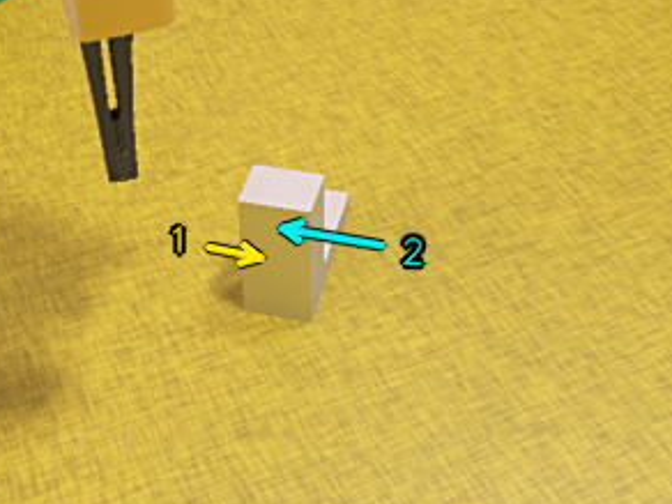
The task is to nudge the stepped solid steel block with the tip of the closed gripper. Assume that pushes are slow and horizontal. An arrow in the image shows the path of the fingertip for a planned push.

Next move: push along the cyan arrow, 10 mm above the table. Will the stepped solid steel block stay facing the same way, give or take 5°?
No.
